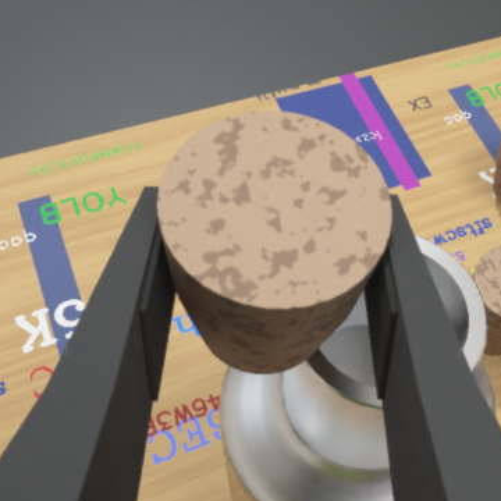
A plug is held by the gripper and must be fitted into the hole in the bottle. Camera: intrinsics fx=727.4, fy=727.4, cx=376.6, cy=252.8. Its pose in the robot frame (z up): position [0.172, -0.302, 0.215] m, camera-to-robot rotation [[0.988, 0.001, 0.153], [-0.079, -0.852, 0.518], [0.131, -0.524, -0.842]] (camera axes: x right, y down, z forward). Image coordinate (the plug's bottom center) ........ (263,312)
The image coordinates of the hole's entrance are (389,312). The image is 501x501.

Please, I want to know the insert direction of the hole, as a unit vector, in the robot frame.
[0.00, 0.00, -1.00]
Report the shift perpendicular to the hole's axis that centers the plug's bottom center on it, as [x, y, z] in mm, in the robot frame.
[20.3, 1.5, 0.0]
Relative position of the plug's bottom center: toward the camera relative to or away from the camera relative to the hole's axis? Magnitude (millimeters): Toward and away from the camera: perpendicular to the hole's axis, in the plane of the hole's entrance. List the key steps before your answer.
Bottom at (263,312), hole at (389,312)
Gap along the axis ≈ 3.6 mm
Pushed straight in, it lands at (263,322)
Its miss has a component of 29.5 px toward the camera
Scale that way ≈ 5.57 px/mm
Offset = 29.5 / 5.57 = 5.3 mm
=> 5.3 mm toward
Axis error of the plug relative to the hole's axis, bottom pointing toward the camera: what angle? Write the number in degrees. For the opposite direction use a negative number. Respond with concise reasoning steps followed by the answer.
Bottom at (263,312)
30 mm back along its center line: (277,209)
If it were straight, that would be at (263,197)
The difference has a component of 9.5 px toward the camera
At about 6.91 px/mm, that's 9.5 / 6.91 = 1.4 mm
Its back end leans asin(1.4 / 30) = 3° that way, so its bottom points away from the camera
=> -3
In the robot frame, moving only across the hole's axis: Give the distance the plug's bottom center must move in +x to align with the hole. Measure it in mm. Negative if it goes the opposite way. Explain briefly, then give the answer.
Move right ≈ 19.7 mm, along [0.98, -0.19, 0.00]
Move away from the camera ≈ 5.3 mm, along [0.19, 0.98, 0.00]
x: 19.7 × 0.98 + 5.3 × 0.19 = 20.3 mm
=> 20.3
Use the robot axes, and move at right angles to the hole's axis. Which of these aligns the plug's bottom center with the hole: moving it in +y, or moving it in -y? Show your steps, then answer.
Move right ≈ 19.7 mm, along [0.98, -0.19, 0.00]
Move away from the camera ≈ 5.3 mm, along [0.19, 0.98, 0.00]
y: 19.7 × -0.19 + 5.3 × 0.98 = 1.5 mm
=> +y
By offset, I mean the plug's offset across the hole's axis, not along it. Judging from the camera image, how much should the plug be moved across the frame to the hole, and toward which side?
19.7 mm toward the right
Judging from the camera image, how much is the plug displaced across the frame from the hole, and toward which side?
19.7 mm toward the left
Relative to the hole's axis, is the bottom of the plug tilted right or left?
left
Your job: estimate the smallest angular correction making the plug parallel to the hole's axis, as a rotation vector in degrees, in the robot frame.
[-3, -3, 0]
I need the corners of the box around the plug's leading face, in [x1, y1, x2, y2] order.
[196, 254, 327, 374]
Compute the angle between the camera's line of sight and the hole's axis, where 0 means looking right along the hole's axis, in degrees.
28
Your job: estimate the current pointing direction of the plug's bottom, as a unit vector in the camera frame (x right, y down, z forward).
[-0.19, 0.47, 0.86]
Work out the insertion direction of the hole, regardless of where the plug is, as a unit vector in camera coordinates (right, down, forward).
[-0.13, 0.52, 0.84]
